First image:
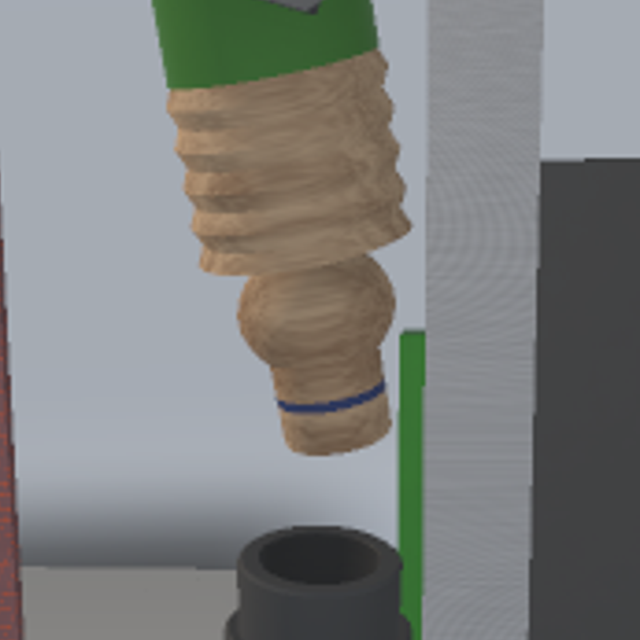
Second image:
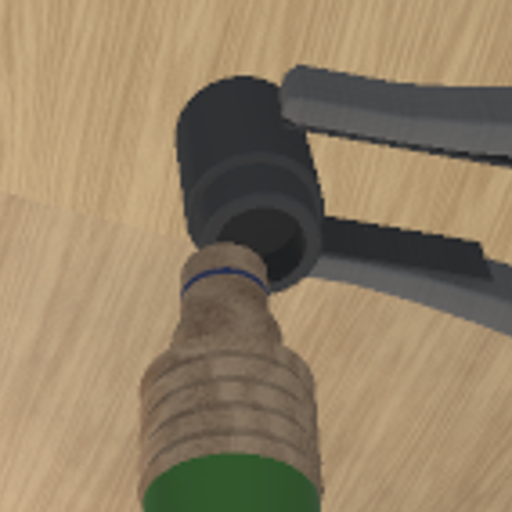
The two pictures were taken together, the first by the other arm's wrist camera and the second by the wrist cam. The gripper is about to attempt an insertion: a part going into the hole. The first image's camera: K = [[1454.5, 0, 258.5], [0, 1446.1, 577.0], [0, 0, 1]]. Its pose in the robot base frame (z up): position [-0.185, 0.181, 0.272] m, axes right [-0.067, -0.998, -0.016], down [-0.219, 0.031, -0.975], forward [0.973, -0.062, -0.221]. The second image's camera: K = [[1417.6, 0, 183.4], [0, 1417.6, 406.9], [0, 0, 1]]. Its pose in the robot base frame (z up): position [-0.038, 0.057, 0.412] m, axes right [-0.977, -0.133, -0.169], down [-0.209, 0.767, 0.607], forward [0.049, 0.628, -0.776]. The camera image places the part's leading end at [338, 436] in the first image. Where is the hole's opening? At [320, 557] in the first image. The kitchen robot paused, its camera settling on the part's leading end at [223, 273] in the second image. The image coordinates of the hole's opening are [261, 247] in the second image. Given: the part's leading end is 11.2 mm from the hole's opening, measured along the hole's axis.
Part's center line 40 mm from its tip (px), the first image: [270, 52]
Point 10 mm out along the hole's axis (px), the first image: [321, 471]
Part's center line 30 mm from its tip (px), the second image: [228, 448]
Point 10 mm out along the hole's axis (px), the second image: [269, 287]
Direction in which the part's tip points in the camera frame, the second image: [0.00, -0.77, 0.64]
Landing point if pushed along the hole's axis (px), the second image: [216, 228]
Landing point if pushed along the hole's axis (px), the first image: [336, 530]
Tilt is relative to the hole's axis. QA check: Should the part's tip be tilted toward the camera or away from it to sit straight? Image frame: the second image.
The tip should be tilted 10° away from the camera.
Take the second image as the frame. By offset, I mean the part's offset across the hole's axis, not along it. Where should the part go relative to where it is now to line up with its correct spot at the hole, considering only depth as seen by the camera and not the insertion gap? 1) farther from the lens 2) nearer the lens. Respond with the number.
1
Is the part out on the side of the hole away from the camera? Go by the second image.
No
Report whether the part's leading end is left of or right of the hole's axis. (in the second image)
Left
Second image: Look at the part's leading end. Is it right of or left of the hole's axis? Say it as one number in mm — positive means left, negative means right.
5.8
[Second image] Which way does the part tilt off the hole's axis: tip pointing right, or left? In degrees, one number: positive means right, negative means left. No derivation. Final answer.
5
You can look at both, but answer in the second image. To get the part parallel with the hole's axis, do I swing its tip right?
No
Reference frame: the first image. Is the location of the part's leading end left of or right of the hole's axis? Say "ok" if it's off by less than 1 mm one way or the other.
Right
